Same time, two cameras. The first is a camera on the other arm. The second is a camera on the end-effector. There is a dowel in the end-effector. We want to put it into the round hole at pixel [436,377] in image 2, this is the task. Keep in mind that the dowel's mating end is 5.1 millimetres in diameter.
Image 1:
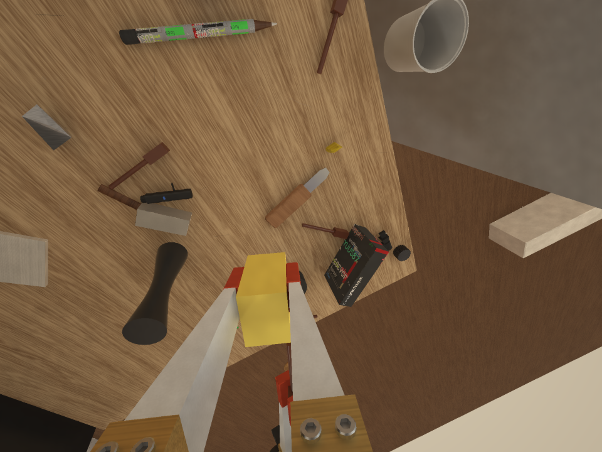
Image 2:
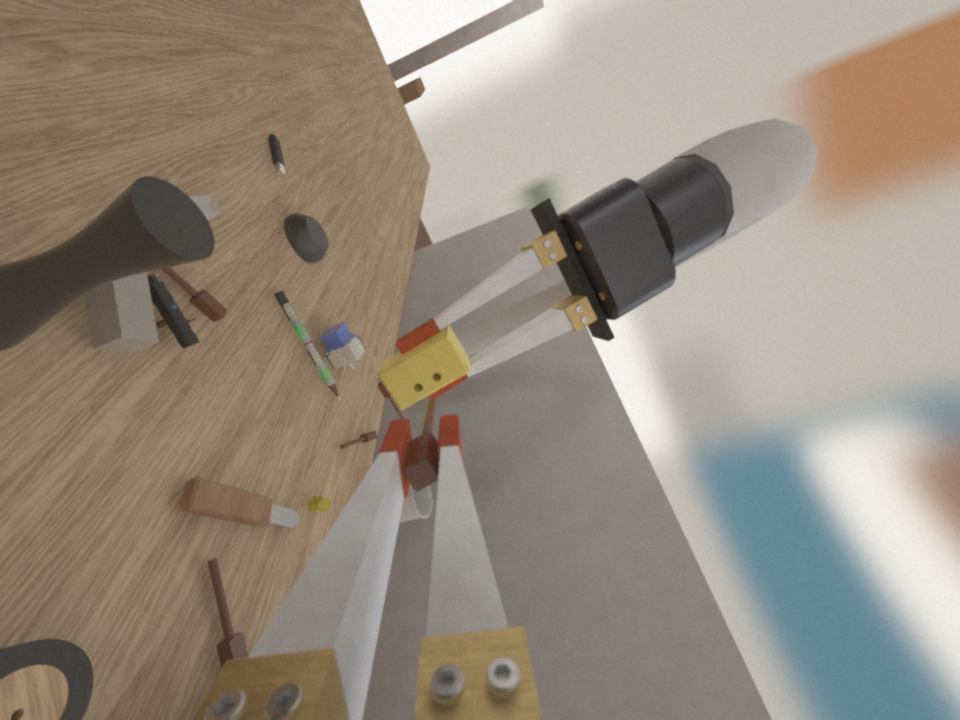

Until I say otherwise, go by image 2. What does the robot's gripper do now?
Move the dowel 0.6 mm right and 7.4 mm closer to the camera. Then push it straight in.
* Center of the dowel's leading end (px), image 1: [289, 343]
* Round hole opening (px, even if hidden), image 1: [279, 323]
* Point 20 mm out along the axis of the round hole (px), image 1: [281, 345]
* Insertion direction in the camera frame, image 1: [-0.06, -0.93, -0.37]
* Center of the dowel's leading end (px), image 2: [432, 402]
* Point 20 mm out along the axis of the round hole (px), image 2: [435, 387]
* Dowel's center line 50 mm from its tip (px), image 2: [425, 445]
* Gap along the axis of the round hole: 23.4 mm
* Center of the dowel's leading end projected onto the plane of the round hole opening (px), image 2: [434, 388]
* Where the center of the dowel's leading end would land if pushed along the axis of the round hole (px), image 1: [286, 316]
